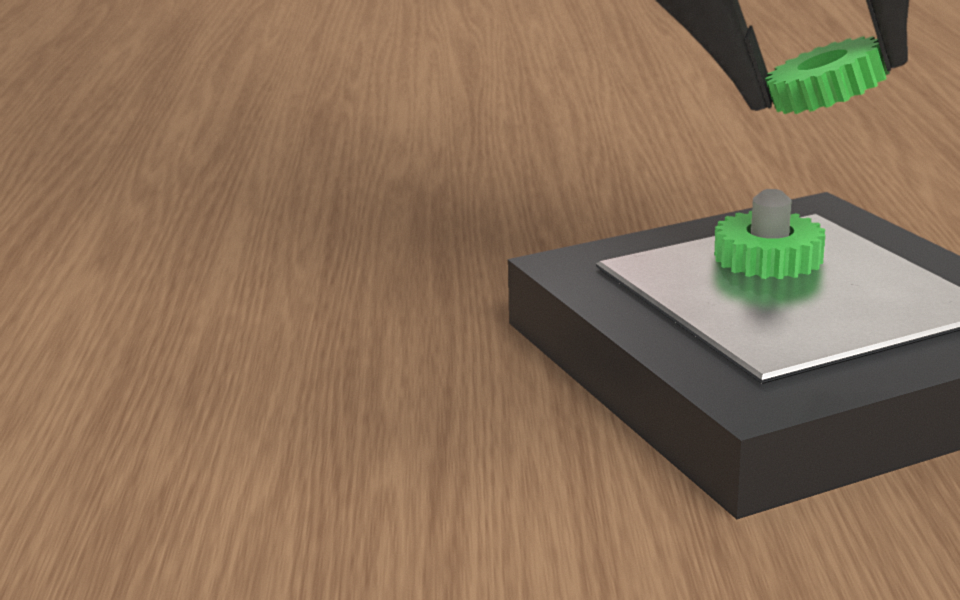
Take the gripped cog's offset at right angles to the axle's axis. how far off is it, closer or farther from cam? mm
closer, 6.7 mm
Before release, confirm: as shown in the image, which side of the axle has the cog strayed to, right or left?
Right
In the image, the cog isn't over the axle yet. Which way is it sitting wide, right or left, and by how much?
Right, 12.0 mm
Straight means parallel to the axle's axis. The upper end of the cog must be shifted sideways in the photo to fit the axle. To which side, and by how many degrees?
Right, 21°
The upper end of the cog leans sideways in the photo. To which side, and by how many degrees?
Left, 21°
